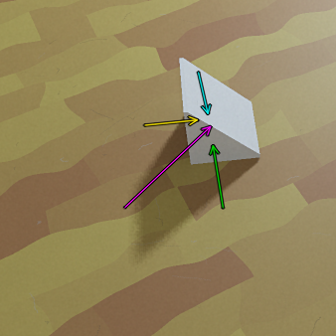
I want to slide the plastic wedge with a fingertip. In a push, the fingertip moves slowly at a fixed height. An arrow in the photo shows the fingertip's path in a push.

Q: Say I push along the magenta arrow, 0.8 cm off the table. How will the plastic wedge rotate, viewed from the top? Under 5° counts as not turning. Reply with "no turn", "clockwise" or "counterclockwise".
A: counterclockwise
